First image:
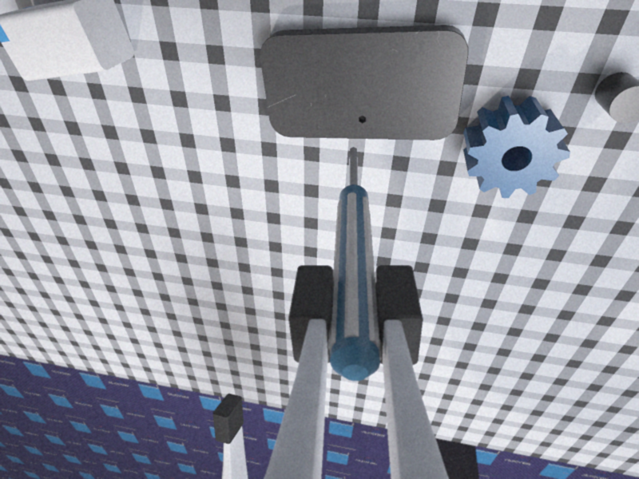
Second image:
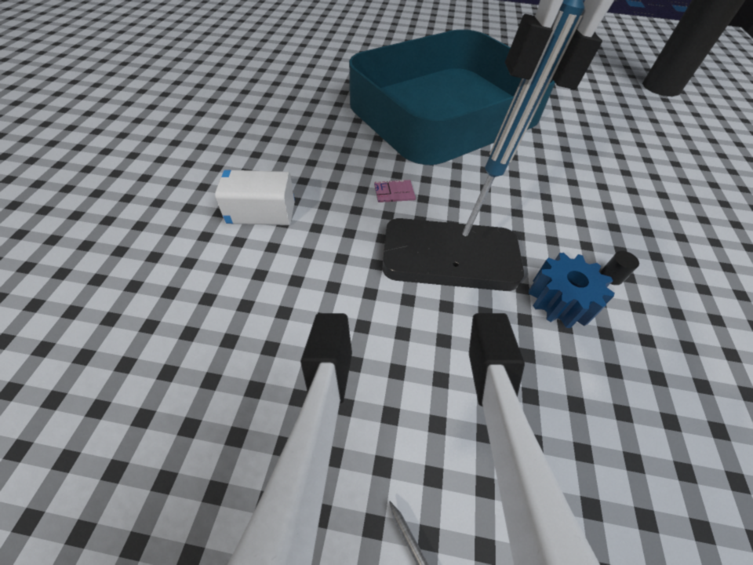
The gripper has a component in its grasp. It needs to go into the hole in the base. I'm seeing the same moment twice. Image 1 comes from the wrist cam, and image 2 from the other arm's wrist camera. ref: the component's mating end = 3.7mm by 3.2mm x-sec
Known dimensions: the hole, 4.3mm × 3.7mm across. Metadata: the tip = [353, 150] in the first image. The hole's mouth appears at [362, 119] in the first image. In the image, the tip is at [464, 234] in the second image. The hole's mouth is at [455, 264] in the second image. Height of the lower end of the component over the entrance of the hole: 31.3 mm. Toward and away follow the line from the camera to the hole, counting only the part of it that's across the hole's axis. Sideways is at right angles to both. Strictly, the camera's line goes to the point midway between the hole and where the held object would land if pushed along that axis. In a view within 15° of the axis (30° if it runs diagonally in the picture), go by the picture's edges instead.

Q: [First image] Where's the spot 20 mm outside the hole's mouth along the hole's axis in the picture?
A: [358, 136]

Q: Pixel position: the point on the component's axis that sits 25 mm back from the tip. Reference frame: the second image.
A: [479, 201]

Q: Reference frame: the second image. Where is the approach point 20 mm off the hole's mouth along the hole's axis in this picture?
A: [462, 244]

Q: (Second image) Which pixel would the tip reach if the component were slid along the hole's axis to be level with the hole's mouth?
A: [454, 266]

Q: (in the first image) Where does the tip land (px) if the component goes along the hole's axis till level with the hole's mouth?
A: [360, 122]

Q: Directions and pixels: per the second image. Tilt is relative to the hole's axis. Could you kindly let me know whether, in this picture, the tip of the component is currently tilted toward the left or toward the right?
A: The tip is tilted toward the left.

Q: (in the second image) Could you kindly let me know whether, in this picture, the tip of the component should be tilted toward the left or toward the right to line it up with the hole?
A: The tip should be tilted toward the right.

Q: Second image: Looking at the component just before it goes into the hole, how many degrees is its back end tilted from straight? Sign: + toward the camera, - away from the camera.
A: -7.1°

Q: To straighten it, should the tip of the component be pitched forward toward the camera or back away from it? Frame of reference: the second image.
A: The tip should be pitched back away from the camera.

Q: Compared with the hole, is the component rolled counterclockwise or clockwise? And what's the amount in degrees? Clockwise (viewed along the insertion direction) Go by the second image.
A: Hard to tell from this view: probably between 24.0° clockwise and 10.0° counterclockwise. A closer look or another angle would help.

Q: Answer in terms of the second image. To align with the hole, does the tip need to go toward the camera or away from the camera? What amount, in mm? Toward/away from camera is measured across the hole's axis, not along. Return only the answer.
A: away, 2 mm

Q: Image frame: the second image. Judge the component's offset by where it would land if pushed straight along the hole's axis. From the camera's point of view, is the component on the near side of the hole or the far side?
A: The near side.
